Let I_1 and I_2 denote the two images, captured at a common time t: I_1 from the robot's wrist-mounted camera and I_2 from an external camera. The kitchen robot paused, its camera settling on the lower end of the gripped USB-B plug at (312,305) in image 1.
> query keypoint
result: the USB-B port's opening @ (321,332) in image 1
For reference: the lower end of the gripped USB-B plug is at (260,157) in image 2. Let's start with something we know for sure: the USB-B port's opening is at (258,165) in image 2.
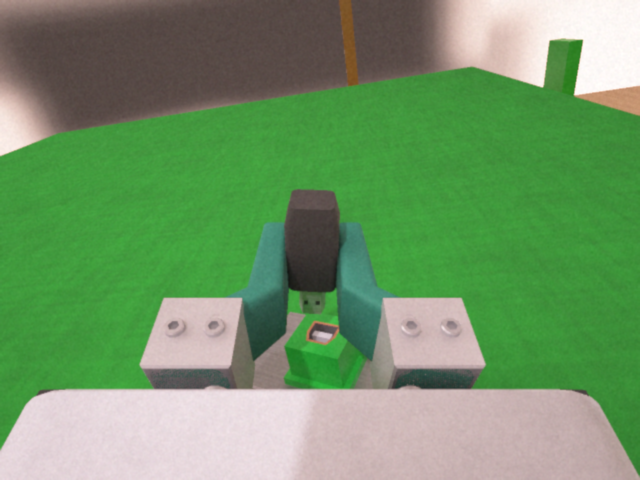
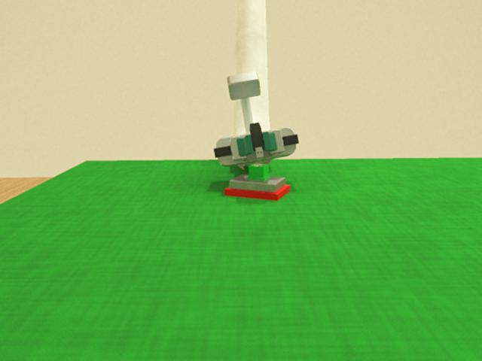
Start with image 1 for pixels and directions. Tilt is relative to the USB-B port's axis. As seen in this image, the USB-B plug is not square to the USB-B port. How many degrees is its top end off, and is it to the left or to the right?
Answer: 7 degrees, to the right
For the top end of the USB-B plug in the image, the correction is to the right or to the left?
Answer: left
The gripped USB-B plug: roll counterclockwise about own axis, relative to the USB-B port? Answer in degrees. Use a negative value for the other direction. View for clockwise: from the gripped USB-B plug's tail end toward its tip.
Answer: 21
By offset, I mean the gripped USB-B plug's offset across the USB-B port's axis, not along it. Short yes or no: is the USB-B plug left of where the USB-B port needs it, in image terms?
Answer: Yes
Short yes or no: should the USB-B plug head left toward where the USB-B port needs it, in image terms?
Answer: No
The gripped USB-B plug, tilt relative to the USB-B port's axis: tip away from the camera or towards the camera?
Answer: Away
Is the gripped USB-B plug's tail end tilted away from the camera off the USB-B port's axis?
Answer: No
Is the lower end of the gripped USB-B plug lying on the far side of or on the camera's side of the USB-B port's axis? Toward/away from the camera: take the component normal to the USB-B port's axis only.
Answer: Far side
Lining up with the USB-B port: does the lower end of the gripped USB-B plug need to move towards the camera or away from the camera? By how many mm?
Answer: 2.5 mm towards
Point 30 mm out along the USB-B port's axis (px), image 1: (306,254)
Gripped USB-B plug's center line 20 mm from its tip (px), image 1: (312,260)
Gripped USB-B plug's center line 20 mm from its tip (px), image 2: (257,140)
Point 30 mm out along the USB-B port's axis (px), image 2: (258,140)
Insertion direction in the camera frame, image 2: [0.01, 0.97, 0.23]
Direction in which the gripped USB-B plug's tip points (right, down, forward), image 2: [0.17, 0.99, 0.00]
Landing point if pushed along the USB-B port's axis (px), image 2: (260,165)
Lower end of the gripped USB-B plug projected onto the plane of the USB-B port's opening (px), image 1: (317,328)
